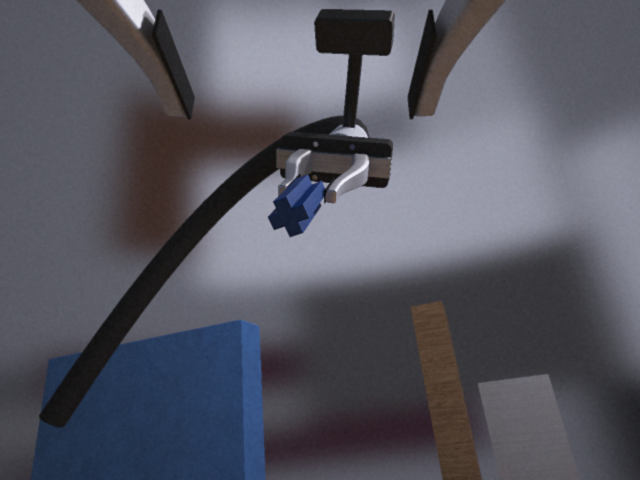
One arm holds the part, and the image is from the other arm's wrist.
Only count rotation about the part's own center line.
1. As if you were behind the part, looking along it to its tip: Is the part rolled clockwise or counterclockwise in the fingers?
Clockwise

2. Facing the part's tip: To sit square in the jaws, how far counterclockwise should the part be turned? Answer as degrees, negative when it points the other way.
-26
